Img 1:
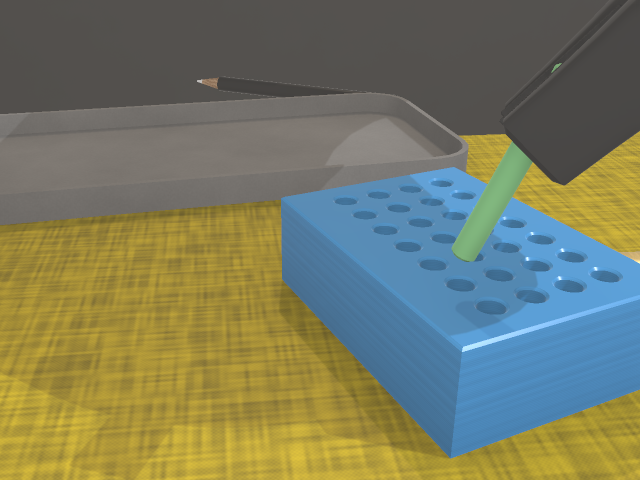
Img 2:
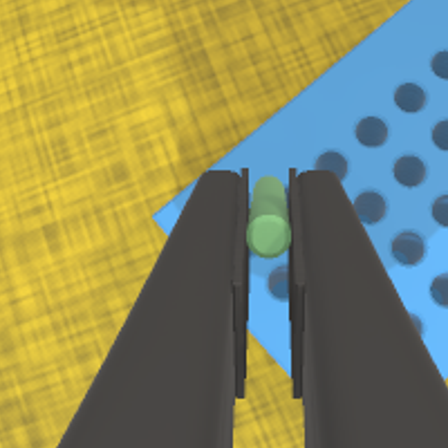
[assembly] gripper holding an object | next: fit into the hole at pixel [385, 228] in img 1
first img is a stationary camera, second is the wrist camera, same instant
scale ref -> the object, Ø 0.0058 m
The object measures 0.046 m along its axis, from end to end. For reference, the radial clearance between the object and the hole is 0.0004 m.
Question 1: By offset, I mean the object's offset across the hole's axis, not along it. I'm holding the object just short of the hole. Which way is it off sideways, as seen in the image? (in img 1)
Right.

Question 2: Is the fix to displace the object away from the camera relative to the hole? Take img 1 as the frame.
Yes

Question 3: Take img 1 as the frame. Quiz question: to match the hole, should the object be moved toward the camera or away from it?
Away from it

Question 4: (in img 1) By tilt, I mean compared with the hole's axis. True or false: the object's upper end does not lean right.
false

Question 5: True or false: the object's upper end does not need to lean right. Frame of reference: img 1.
true
